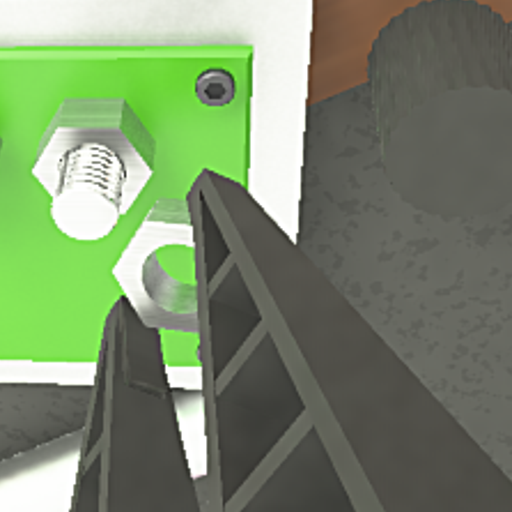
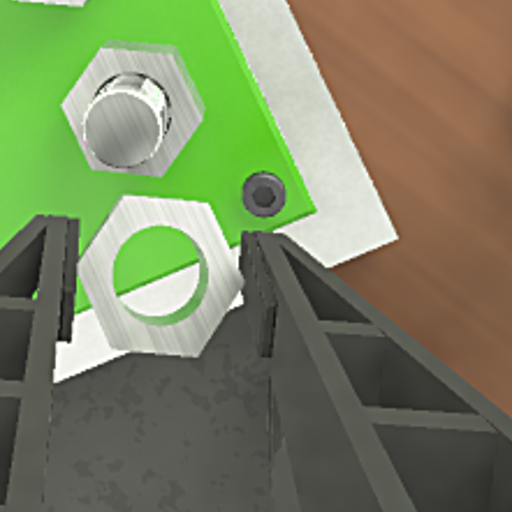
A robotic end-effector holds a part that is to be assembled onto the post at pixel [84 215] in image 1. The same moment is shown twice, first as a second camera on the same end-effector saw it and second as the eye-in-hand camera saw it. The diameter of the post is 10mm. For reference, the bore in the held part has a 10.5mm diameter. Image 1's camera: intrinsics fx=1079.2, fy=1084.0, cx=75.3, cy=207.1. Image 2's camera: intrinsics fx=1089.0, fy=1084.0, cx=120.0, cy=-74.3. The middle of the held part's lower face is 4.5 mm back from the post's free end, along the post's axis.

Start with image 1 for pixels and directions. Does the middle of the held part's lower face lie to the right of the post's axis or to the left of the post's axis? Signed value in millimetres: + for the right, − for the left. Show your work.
Leading end at (191, 251), post at (84, 215)
Gap along the axis ≈ 4.5 mm
Pushed straight on, it lands at (192, 231)
Its miss has a component of 109.1 px to the right
Scale that way ≈ 6.92 px/mm
Offset = 109.1 / 6.92 = 15.8 mm
Answer: 15.8
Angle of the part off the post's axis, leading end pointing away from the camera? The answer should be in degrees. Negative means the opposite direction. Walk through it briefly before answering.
Leading end at (191, 251)
10 mm back along its center line: (176, 284)
If it were straight, that would be at (188, 300)
The difference has a component of 12.5 px nearer to the camera
At about 5.53 px/mm, that's 12.5 / 5.53 = 2.3 mm
Its tail end leans asin(2.3 / 10) = 13° that way, so its leading end points further from the camera
Answer: 13
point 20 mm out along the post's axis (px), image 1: (67, 311)
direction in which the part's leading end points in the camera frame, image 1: [0.29, -0.40, 0.87]
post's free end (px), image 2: (122, 129)
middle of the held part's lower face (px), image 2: (154, 268)
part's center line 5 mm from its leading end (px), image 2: (158, 272)
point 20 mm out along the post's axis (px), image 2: (99, 171)
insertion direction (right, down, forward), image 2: [0.12, -0.03, 0.99]
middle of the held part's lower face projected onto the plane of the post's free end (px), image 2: (157, 255)
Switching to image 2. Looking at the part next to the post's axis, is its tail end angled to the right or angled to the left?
right
